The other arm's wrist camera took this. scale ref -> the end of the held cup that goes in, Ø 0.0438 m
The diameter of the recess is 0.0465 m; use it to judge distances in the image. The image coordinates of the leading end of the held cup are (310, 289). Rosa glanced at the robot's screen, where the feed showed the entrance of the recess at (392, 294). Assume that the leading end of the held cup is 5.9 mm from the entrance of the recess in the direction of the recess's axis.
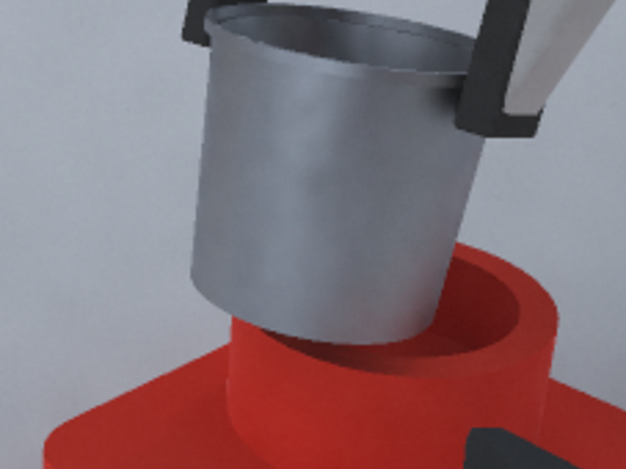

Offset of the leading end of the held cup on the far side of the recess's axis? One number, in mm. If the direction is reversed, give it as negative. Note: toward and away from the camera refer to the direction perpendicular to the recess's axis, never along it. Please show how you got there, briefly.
Lower end at (310, 289), recess at (392, 294)
Gap along the axis ≈ 5.9 mm
Pushed straight in, it lands at (308, 318)
Its miss has a component of 32.9 px towards the camera
Scale that way ≈ 2.49 px/mm
Offset = 32.9 / 2.49 = 13.2 mm
Answer: -13.2

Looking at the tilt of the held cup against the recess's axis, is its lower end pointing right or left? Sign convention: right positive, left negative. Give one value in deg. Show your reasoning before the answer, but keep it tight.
Lower end at (310, 289)
30 mm back along its center line: (340, 130)
If it were straight, that would be at (323, 132)
The difference has a component of 16.5 px right
At about 5.93 px/mm, that's 16.5 / 5.93 = 2.8 mm
Its tail end leans asin(2.8 / 30) = 5° that way, so its lower end points left
Answer: -5
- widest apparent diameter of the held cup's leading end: 246 px
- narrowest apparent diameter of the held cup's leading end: 90 px
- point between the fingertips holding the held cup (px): (343, 85)
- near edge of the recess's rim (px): (390, 355)
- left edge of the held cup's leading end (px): (192, 267)
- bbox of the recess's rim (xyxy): [269, 242, 519, 357]
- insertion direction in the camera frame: [-0.01, 0.91, 0.40]
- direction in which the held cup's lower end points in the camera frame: [-0.12, 0.94, 0.33]
